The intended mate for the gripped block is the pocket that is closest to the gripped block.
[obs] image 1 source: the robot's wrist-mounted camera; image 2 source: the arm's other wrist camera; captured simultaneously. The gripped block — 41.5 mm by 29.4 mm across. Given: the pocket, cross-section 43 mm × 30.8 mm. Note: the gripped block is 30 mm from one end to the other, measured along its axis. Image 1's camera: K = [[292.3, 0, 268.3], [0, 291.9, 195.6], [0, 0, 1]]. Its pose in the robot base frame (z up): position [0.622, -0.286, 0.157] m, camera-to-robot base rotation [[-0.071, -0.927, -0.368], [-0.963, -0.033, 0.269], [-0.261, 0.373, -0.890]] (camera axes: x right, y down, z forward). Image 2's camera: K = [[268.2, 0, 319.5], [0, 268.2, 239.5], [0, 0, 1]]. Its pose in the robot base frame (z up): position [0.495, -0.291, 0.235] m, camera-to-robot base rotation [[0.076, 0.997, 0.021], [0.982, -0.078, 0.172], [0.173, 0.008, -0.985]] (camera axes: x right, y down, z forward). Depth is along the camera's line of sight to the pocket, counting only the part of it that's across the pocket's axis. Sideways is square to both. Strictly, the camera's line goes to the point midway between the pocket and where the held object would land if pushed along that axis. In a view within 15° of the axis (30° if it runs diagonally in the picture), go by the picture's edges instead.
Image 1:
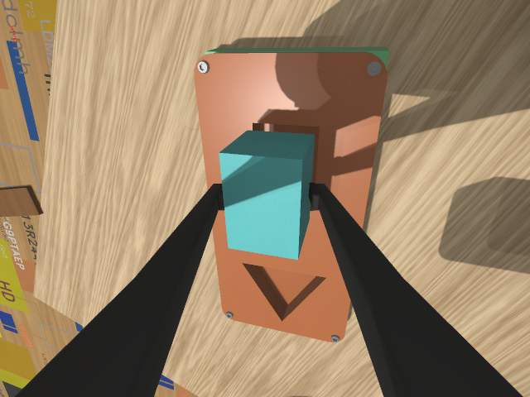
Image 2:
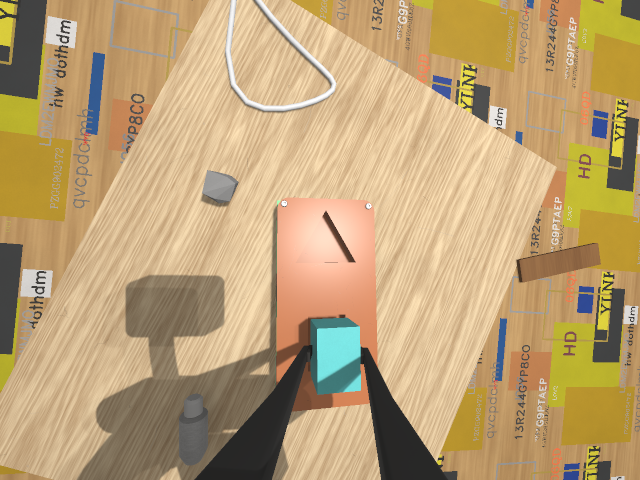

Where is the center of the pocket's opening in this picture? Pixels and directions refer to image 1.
[284, 169]
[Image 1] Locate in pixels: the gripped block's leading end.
[279, 177]
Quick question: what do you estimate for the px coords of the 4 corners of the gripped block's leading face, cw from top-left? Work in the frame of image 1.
[247, 130], [314, 134], [309, 219], [251, 211]
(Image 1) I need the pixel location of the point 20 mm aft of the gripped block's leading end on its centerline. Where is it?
[268, 197]
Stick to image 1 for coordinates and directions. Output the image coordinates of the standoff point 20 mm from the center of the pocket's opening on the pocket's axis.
[274, 186]
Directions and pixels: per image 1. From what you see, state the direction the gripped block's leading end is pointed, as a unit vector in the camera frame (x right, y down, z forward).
[0.27, -0.45, 0.85]
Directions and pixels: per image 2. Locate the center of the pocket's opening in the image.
[327, 342]
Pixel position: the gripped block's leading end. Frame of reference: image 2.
[329, 345]
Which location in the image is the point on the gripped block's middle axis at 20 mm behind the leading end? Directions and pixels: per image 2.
[335, 354]
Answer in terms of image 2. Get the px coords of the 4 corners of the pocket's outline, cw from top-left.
[307, 315], [345, 314], [345, 368], [308, 371]
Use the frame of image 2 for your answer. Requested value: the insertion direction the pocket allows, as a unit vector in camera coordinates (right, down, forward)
[-0.17, 0.08, 0.98]
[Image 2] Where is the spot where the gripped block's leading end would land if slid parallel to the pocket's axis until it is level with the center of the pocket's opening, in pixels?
[327, 342]
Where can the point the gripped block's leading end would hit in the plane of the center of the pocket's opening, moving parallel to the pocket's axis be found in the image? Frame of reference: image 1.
[284, 169]
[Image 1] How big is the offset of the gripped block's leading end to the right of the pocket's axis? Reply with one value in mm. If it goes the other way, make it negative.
0.0
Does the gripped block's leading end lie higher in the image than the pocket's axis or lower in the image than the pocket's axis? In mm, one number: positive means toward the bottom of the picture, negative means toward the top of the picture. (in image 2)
-0.1
